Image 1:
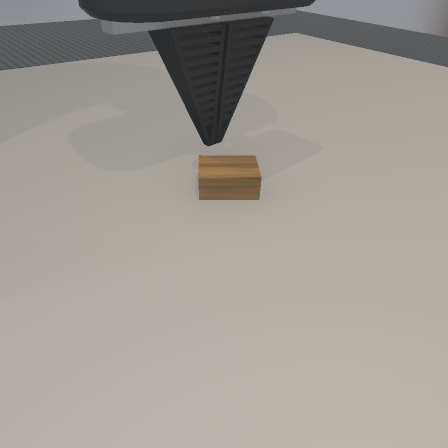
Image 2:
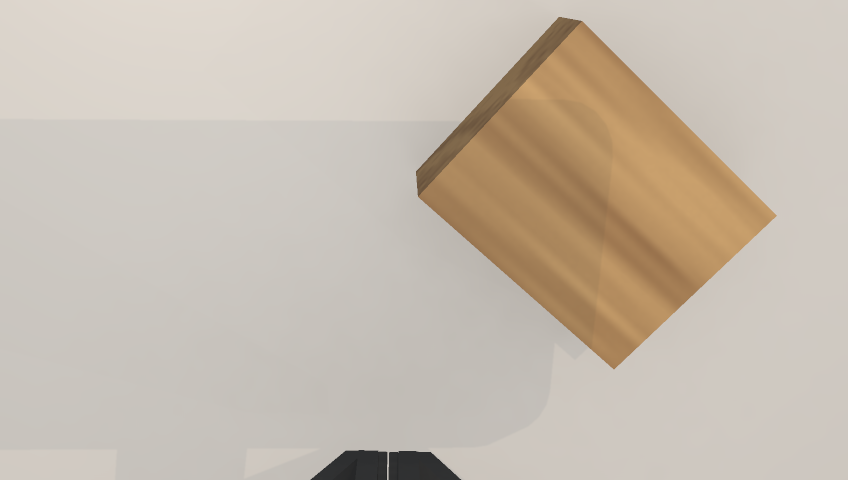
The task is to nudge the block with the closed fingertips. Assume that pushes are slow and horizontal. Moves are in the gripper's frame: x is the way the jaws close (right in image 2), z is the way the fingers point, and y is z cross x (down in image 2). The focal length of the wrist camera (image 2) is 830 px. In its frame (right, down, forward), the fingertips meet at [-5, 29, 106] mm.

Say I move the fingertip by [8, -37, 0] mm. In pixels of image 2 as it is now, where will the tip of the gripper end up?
[464, 186]

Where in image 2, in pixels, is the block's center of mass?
[586, 192]

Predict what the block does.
It slides, and turns clockwise by about 25° (seen from above).
